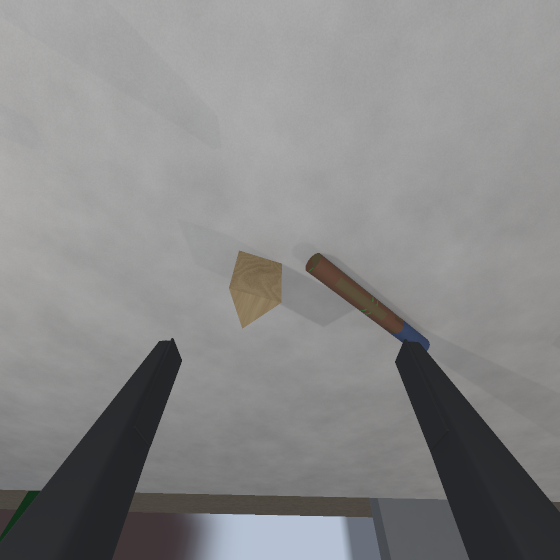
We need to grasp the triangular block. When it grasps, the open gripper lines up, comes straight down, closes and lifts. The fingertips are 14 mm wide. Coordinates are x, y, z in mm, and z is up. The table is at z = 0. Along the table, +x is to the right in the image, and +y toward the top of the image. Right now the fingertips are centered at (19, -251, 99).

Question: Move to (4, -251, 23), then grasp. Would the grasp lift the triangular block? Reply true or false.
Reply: false
